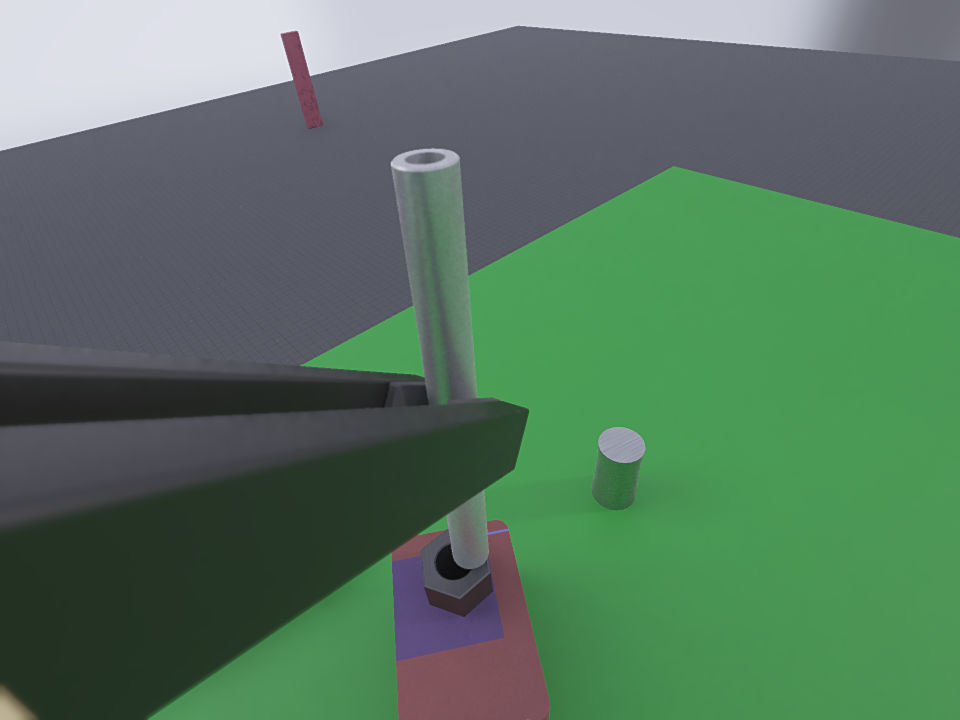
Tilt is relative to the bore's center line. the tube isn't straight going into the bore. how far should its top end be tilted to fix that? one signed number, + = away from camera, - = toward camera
-3°
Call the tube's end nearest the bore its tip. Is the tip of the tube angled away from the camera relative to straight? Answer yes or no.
no
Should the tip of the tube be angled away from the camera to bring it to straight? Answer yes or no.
yes
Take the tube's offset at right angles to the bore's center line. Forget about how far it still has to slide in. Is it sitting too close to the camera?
No
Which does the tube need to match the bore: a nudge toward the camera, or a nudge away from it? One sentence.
It needs a nudge toward the camera.
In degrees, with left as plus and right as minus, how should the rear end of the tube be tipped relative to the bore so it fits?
+2°
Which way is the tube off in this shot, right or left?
It's off to the right.
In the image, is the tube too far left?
No
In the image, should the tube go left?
Yes
